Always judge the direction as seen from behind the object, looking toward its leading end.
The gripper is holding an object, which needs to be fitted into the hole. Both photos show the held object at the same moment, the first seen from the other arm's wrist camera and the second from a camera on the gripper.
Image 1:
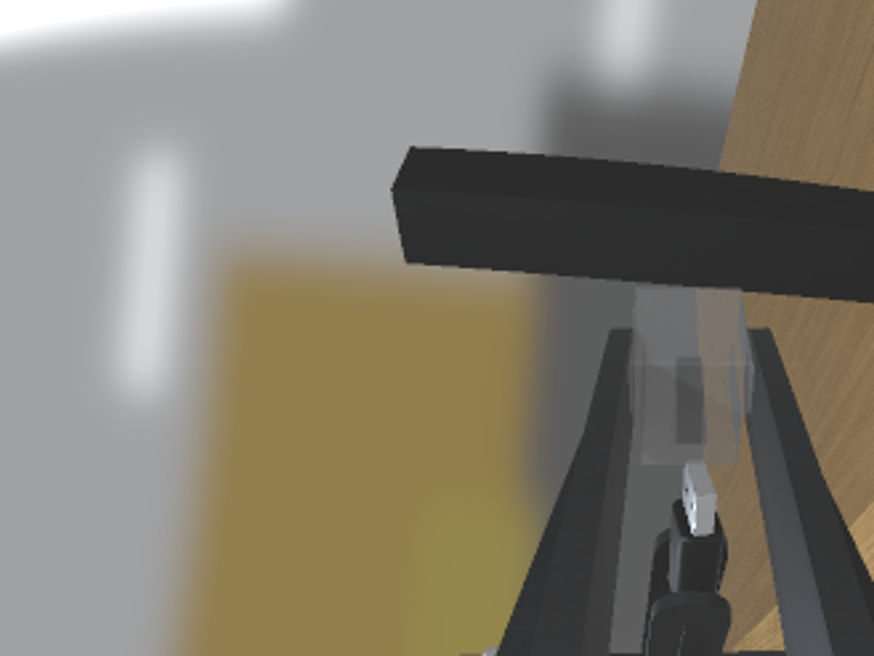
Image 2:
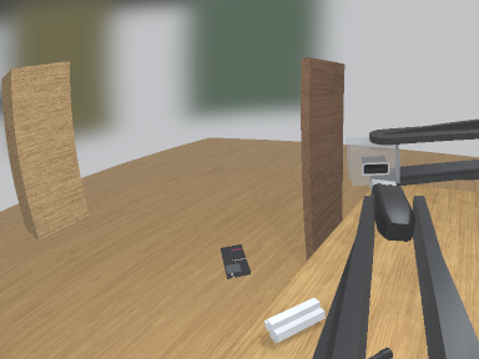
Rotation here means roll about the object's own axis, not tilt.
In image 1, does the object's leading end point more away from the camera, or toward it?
Toward
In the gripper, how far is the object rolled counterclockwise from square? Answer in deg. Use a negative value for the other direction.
-11
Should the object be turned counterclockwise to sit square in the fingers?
Yes
